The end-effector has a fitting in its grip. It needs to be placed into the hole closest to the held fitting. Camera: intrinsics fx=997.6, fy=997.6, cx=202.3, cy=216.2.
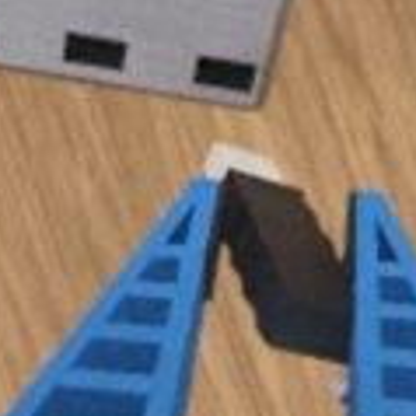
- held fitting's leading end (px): (236, 162)
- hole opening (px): (224, 74)
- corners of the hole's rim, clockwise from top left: (197, 54), (258, 64), (250, 94), (191, 83)
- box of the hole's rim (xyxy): [191, 54, 258, 94]
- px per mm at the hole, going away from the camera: 5.1
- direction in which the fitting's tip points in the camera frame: [-0.19, -0.49, 0.85]
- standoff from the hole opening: 27.1 mm
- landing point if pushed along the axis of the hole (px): (230, 84)
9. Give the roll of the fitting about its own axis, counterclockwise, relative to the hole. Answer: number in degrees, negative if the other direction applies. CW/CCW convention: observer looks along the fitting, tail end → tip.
-12
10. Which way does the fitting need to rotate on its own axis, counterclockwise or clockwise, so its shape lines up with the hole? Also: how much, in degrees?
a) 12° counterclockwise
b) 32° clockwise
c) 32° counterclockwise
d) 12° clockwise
a
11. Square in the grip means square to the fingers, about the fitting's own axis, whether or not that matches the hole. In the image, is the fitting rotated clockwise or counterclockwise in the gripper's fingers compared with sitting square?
clockwise
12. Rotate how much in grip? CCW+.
+22°
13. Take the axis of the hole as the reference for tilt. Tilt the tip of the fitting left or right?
Right
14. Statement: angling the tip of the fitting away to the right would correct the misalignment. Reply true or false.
true
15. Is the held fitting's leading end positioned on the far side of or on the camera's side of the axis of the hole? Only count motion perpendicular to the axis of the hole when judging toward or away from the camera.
far side
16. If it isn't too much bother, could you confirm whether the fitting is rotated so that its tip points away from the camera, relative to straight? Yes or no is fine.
Yes
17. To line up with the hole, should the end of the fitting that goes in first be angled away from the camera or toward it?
toward
